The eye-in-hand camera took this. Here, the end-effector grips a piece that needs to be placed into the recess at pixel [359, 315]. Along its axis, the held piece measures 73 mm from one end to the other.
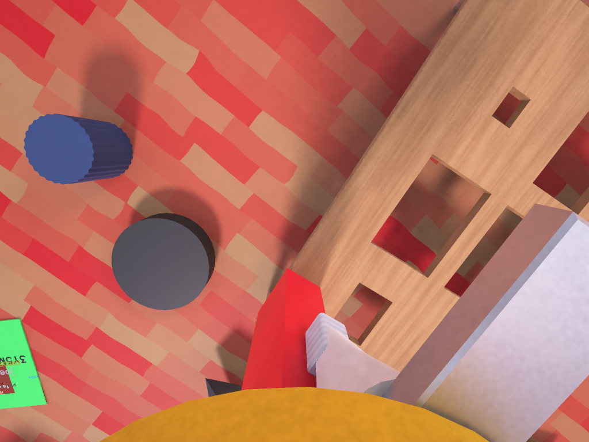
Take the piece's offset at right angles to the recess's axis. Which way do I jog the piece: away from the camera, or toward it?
away
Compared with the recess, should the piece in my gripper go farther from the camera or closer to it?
It should go farther from the camera.
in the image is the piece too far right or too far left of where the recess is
too far left
